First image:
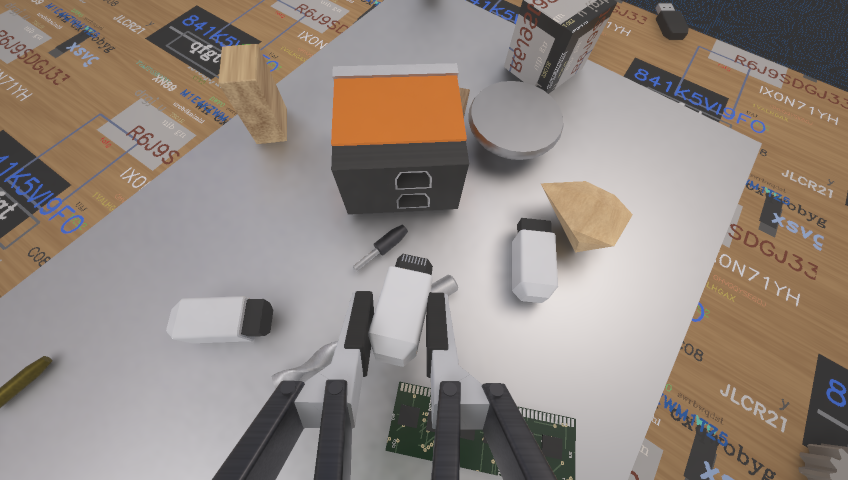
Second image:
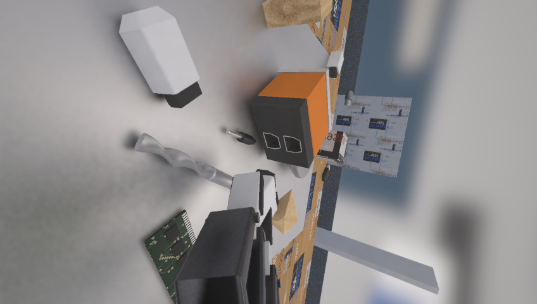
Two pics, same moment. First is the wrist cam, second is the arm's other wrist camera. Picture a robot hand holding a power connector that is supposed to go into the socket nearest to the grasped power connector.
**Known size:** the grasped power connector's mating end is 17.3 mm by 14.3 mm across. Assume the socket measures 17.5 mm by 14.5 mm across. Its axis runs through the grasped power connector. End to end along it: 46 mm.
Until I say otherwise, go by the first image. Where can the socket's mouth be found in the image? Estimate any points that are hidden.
(413, 180)
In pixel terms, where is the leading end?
(415, 263)
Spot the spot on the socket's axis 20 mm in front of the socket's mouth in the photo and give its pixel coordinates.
(415, 214)
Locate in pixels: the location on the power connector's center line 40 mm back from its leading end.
(392, 346)
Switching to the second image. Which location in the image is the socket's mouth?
(292, 144)
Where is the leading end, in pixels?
(267, 179)
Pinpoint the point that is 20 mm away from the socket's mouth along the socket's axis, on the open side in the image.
(283, 159)
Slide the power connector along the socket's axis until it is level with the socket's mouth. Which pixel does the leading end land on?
(290, 143)
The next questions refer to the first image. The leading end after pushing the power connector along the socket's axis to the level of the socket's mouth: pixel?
(409, 182)
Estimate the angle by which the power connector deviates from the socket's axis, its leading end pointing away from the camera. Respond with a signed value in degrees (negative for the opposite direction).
11
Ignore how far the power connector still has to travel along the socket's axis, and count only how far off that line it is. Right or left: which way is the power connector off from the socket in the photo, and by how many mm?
Left, 2 mm
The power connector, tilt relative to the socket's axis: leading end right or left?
right
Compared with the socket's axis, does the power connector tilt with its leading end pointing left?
no
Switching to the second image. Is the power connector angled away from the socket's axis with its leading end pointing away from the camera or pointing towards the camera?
away
